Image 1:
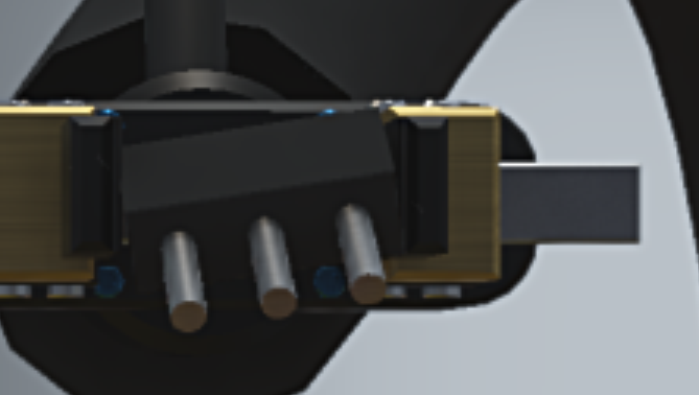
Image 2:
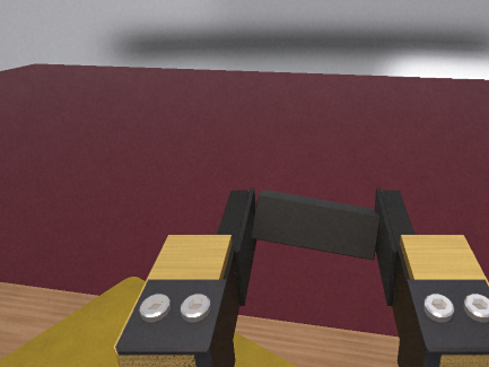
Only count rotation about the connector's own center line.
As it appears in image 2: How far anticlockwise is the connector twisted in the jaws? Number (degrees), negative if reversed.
-10
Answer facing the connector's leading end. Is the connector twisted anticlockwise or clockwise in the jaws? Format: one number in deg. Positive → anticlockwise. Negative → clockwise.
+10
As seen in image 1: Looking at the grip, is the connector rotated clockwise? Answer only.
no
